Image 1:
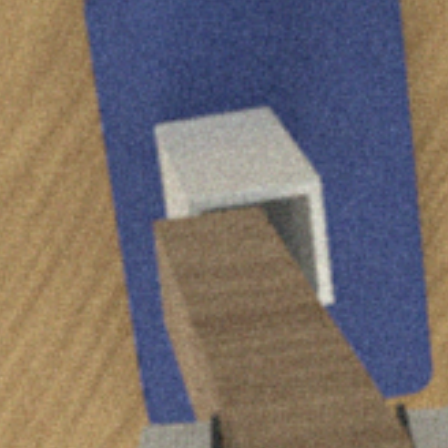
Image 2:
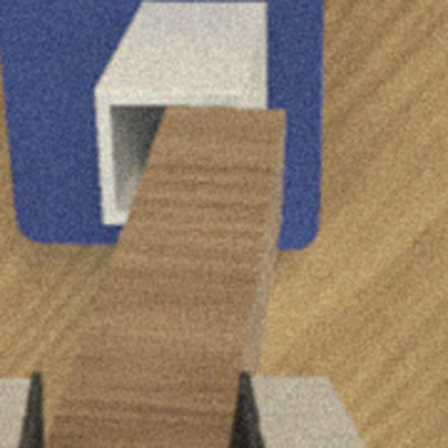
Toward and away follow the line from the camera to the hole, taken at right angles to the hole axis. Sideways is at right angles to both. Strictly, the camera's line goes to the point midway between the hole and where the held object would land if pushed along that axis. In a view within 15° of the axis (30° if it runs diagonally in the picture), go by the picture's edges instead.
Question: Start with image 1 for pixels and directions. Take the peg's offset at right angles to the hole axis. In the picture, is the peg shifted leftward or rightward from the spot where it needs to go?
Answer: It's shifted leftward.
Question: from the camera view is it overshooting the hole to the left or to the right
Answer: to the left
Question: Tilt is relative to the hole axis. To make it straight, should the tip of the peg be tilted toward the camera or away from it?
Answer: The tip should be tilted 2° toward the camera.
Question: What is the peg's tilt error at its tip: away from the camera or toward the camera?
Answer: The tip is off by 2° away from the camera.
